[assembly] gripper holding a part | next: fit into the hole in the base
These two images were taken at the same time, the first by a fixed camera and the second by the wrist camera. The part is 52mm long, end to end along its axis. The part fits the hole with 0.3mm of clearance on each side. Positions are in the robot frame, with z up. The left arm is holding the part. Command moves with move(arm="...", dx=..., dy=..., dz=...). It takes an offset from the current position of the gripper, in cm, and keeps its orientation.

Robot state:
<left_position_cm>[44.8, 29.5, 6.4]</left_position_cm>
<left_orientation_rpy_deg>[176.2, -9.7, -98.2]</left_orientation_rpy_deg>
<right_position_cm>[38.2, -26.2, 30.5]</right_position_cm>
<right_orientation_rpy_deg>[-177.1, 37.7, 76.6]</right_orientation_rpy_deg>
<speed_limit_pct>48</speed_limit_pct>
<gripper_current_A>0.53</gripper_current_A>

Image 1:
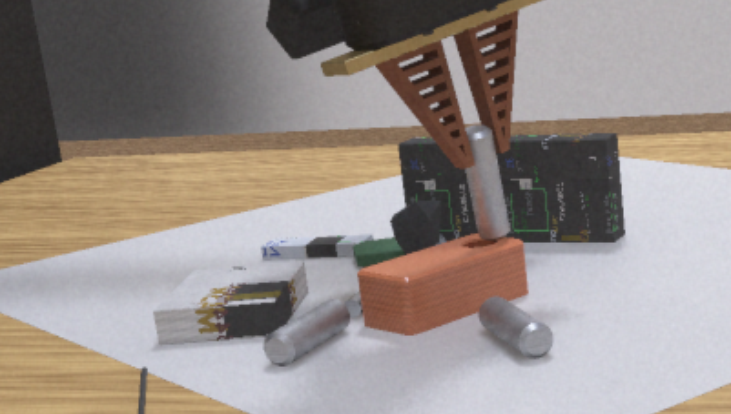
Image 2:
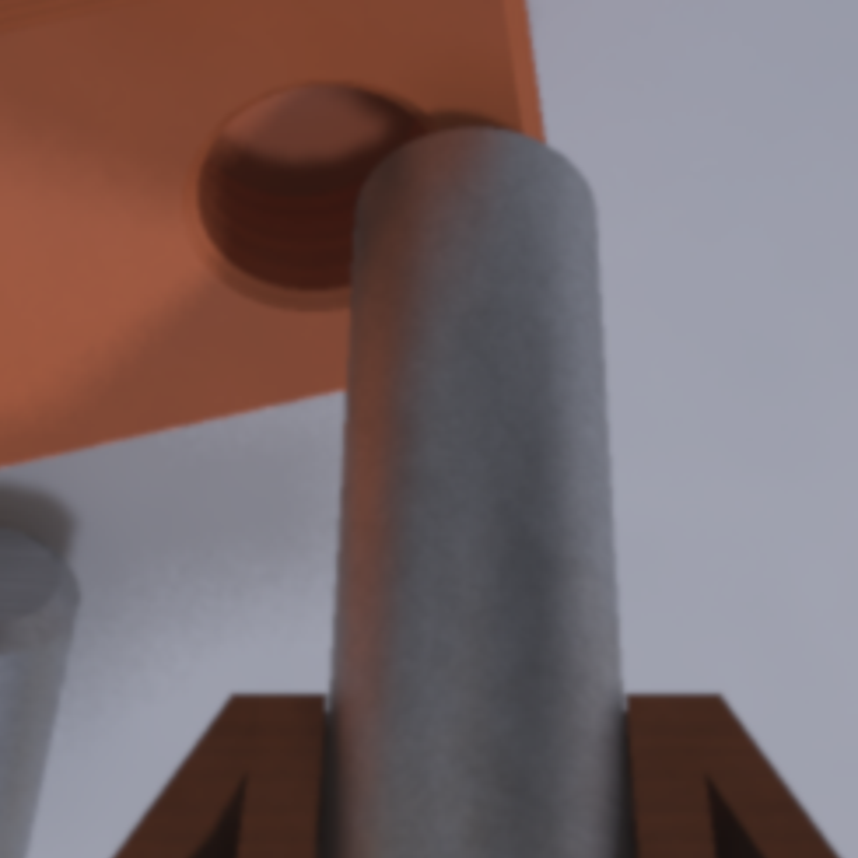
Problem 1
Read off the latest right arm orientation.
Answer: [-177.1, 37.7, 76.6]
